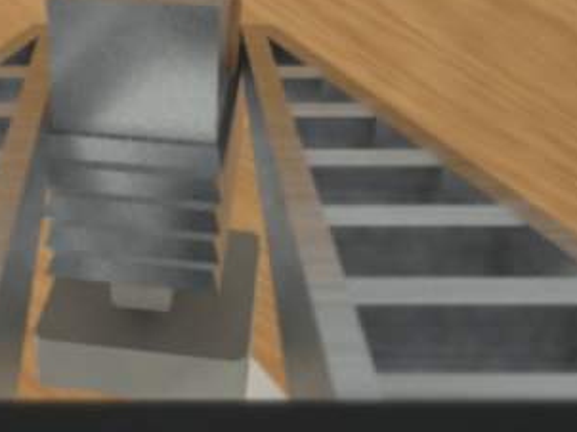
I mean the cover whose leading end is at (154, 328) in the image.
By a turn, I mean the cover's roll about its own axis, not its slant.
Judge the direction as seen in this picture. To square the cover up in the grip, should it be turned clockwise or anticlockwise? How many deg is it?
anticlockwise, 9°
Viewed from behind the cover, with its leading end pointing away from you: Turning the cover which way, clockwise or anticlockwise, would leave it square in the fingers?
anticlockwise
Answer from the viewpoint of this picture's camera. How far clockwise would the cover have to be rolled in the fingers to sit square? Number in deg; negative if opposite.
-9
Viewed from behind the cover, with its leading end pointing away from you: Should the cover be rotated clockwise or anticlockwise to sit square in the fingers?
anticlockwise
